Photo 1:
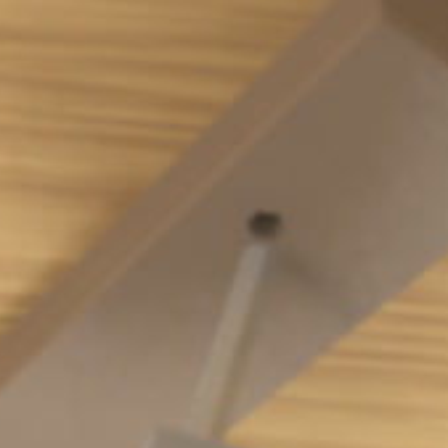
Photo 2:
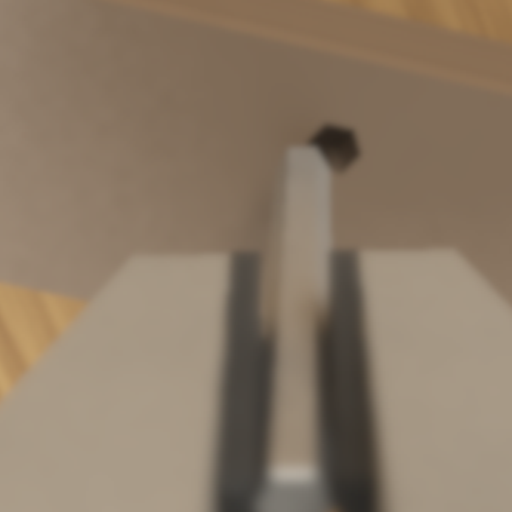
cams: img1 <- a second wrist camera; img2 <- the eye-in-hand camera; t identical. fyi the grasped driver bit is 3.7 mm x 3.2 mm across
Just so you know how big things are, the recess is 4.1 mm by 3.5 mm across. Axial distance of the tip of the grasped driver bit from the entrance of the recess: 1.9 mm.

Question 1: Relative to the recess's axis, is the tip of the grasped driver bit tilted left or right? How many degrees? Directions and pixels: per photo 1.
7° right
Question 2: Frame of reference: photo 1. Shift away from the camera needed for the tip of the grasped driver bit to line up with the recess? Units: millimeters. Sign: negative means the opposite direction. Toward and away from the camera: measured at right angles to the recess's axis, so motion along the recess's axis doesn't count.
-2
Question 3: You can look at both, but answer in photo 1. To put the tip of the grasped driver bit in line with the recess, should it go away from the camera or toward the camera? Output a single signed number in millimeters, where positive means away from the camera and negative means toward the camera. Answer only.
-2
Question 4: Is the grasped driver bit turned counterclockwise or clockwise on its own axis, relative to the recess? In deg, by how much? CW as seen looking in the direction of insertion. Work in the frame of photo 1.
15° counterclockwise
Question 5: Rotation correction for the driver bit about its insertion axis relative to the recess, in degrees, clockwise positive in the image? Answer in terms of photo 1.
+15
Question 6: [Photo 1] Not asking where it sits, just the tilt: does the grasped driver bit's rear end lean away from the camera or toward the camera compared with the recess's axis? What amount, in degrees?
1° toward
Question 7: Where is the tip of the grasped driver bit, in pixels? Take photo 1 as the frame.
(262,256)
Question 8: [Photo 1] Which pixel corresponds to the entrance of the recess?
(266,225)
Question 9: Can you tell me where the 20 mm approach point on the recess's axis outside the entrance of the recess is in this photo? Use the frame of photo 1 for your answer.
(242,384)
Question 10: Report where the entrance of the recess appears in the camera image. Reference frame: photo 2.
(333,148)
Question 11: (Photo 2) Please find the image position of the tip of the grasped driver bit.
(302,168)
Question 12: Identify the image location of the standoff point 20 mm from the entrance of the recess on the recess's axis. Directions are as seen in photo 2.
(343,285)
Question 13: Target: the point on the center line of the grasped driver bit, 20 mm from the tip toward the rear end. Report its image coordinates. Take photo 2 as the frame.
(299,274)
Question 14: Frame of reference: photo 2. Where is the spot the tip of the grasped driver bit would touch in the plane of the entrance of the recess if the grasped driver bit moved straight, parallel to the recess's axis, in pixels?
(302,157)
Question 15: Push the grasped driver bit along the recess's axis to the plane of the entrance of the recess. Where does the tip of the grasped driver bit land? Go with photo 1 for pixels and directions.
(264,242)
